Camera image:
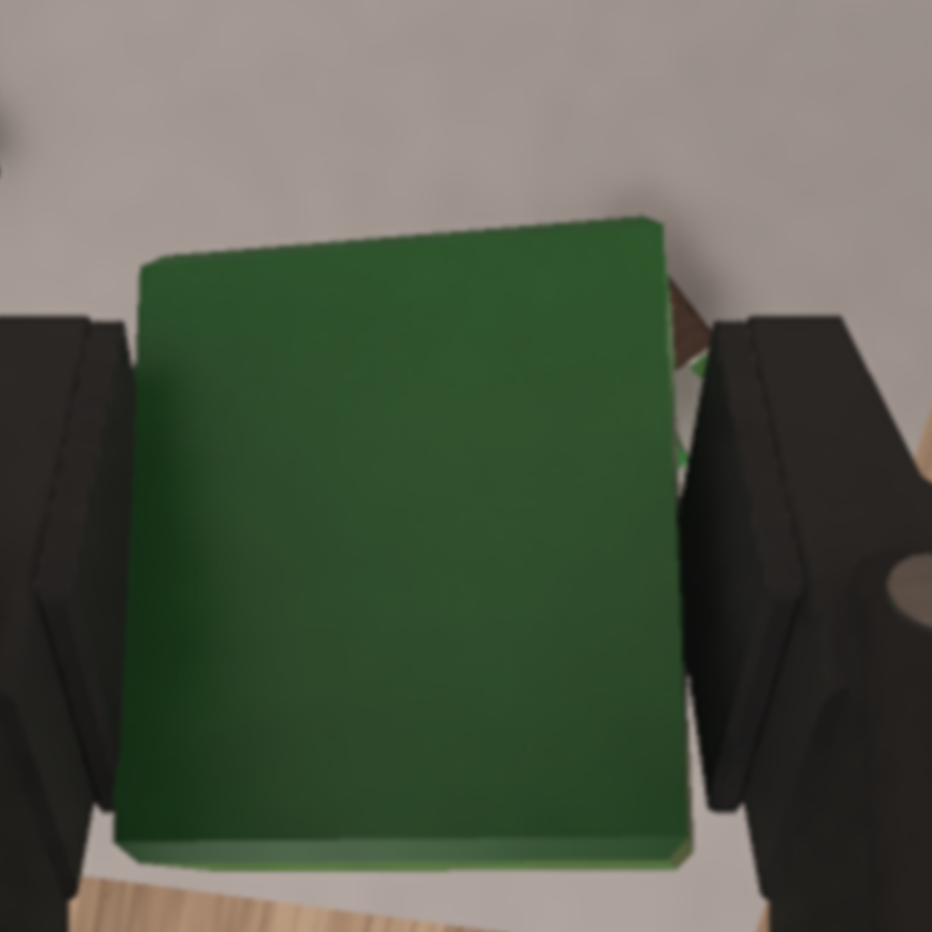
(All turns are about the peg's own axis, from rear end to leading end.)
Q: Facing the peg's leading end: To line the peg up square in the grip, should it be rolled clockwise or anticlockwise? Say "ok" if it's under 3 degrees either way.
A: anticlockwise

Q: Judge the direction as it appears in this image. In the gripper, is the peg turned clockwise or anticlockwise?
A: anticlockwise

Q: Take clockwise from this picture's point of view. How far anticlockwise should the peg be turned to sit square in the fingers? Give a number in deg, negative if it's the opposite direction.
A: -10.8

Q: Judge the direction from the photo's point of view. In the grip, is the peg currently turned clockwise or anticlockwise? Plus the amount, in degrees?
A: anticlockwise, 10.8 degrees
